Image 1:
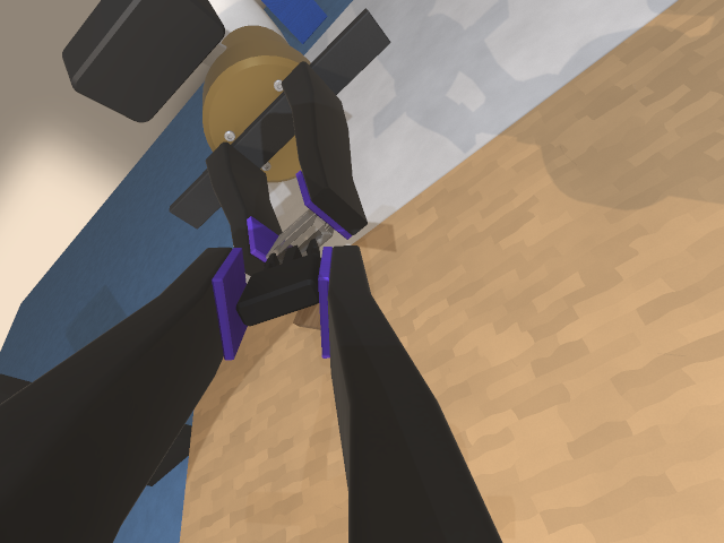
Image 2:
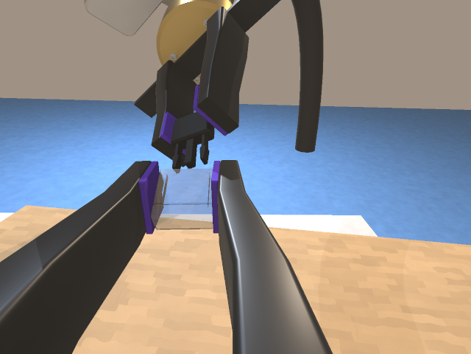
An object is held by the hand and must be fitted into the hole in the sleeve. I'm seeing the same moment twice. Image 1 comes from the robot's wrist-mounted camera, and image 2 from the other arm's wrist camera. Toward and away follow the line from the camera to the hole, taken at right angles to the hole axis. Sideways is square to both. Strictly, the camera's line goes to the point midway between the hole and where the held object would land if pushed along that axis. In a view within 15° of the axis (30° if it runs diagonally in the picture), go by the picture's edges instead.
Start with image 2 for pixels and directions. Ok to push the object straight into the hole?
Not yet. Tilt the object's rear end 3° closer to the camera, pivoting on its leading end. Roll it 21° counterclockwise, as seen from its rear end. Then guide it straight in.
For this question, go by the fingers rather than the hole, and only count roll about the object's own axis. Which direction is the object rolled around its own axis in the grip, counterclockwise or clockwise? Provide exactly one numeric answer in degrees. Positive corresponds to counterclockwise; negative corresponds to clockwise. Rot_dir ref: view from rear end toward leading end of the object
19
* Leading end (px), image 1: (294, 251)
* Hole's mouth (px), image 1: (298, 246)
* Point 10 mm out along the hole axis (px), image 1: (293, 257)
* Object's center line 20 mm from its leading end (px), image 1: (286, 278)
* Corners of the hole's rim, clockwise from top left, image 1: (274, 258), (313, 224), (323, 235), (284, 268)
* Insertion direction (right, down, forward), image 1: [0.03, -0.39, 0.92]
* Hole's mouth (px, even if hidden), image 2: (188, 175)
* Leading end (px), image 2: (189, 165)
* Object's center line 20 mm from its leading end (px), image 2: (192, 137)
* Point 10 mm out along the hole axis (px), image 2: (190, 158)
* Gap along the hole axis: 5.2 mm
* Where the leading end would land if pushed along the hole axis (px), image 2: (188, 174)
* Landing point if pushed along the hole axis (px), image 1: (297, 246)
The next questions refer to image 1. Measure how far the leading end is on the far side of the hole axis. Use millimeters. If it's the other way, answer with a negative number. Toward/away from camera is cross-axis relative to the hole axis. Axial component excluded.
-0.1
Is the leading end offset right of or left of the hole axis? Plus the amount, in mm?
0.4 mm left
